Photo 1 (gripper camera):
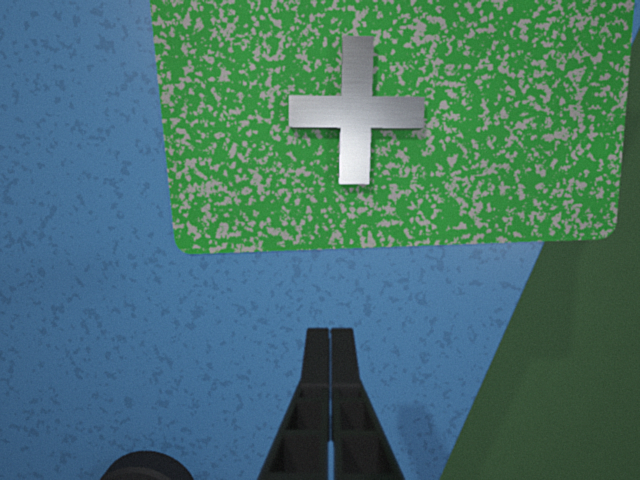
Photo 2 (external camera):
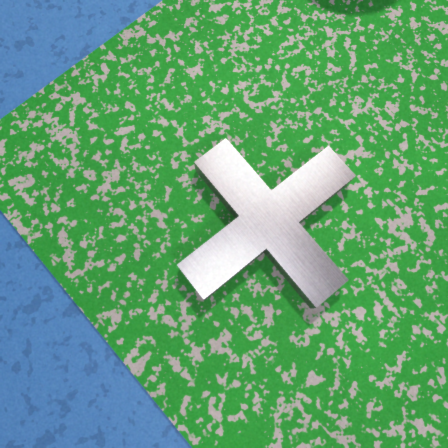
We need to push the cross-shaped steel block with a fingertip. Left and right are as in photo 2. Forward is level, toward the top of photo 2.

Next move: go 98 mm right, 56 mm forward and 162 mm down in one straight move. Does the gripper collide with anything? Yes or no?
Yes
